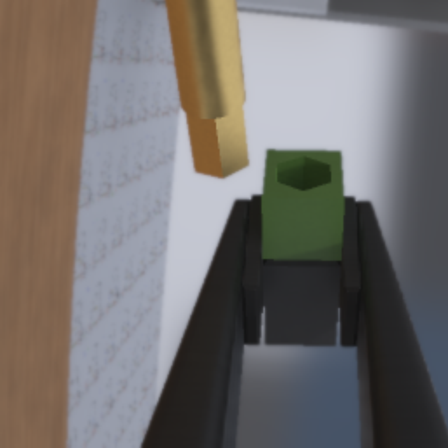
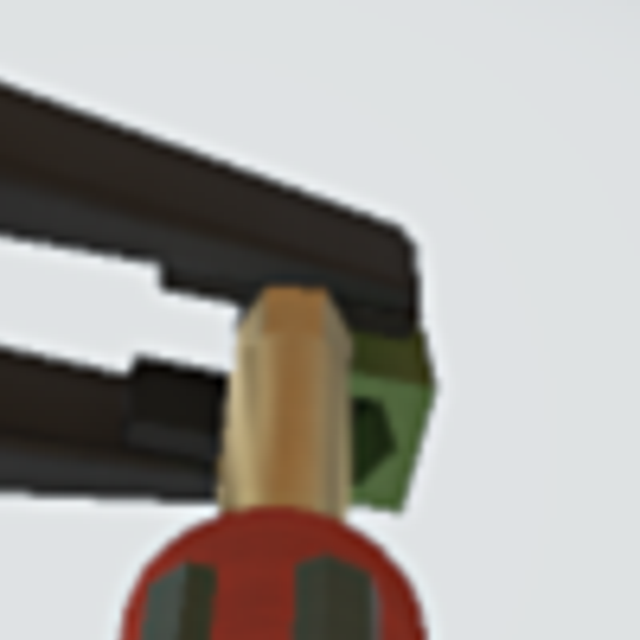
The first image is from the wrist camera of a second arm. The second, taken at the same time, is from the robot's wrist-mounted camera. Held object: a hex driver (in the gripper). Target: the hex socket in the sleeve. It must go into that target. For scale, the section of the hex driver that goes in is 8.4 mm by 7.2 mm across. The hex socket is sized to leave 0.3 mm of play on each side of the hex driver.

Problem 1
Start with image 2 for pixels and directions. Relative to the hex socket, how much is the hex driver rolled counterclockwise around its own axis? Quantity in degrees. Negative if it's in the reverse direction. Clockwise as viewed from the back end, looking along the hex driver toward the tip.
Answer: 10
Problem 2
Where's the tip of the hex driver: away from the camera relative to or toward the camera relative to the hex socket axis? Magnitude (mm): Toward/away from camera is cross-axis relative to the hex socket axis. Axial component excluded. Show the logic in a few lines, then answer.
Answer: Image 2: tip at [293, 333], hex socket at [342, 439]
Image 1: tip at [221, 162], hex socket at [303, 173]
Let g be the gap along the axis, d the offset away from image 2's camera, and s the offset to the right in image 2
s ≈ -2.6 mm
In image 2 it looks -8.2 mm out along the axis: 0.48 g + 0.88 d + 0.01 s = -8.2
In image 1 it looks 1.2 mm out along the axis: 0.83 g + 0.19 d + 0.53 s = 1.2
Solving: g = 6.0 mm, d = -12.5 mm
Answer: Toward, 12.5 mm
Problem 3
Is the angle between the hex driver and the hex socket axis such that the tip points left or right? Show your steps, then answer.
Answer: Tip at [293, 333]
30 mm back along its center line: [282, 510]
If it were straight, that would be at [317, 541]
The difference has a component of 30.5 px left
At about 15.67 px/mm, that's 30.5 / 15.67 = 1.9 mm
Its back end leans asin(1.9 / 30) = 4° that way, so its tip points right
Answer: Right
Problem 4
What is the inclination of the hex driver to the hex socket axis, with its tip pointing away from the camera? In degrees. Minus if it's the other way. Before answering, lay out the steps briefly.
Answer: Tip at [293, 333]
30 mm back along its center line: [282, 510]
If it were straight, that would be at [317, 541]
The difference has a component of 34.7 px toward the camera
At about 13.51 px/mm, that's 34.7 / 13.51 = 2.6 mm
Its back end leans asin(2.6 / 30) = 5° that way, so its tip points away from the camera
Answer: 5
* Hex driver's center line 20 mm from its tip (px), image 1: [204, 30]
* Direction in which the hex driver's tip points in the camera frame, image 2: [0.07, -0.41, 0.91]
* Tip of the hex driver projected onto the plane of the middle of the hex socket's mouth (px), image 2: [289, 297]
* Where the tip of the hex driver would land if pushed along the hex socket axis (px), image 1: [222, 198]
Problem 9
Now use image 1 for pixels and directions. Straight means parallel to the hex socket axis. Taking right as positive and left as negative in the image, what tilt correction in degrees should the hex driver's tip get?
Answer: -4°
